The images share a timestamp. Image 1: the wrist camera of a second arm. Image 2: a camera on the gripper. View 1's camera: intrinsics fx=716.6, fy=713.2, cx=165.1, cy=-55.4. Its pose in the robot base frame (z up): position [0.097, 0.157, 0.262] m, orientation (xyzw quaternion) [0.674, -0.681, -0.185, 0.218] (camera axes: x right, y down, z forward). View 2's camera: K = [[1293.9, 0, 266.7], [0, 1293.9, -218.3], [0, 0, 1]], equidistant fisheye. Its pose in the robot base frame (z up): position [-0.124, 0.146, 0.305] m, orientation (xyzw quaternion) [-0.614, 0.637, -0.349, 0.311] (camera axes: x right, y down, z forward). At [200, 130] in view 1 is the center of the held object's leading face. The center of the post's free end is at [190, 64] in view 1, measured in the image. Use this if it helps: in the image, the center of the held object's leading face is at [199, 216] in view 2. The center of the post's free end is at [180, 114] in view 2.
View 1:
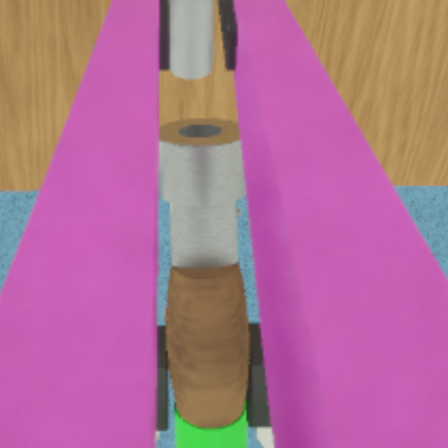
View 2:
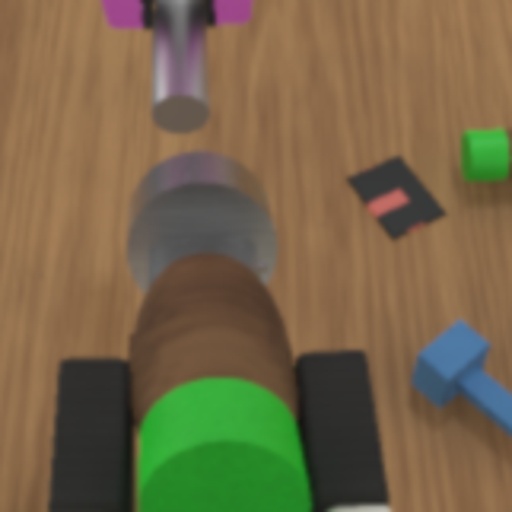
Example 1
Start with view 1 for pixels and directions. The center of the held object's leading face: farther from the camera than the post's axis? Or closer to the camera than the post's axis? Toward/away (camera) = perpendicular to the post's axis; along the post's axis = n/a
Farther

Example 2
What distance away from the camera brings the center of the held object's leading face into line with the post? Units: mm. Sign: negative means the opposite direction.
-1.2

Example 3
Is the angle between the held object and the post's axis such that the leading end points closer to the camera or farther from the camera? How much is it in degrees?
28° farther

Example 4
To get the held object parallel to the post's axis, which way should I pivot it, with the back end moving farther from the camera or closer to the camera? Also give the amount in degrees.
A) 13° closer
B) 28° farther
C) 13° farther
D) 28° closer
B

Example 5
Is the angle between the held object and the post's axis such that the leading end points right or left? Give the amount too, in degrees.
4° left

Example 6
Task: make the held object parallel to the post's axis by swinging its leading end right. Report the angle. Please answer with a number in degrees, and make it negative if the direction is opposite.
4
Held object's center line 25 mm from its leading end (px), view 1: [204, 248]
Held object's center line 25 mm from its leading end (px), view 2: [205, 294]
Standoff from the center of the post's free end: 18.7 mm
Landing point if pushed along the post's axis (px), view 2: [197, 118]
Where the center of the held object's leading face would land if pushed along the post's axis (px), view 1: [202, 61]

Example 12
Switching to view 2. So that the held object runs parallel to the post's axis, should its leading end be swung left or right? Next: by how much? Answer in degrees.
1° right
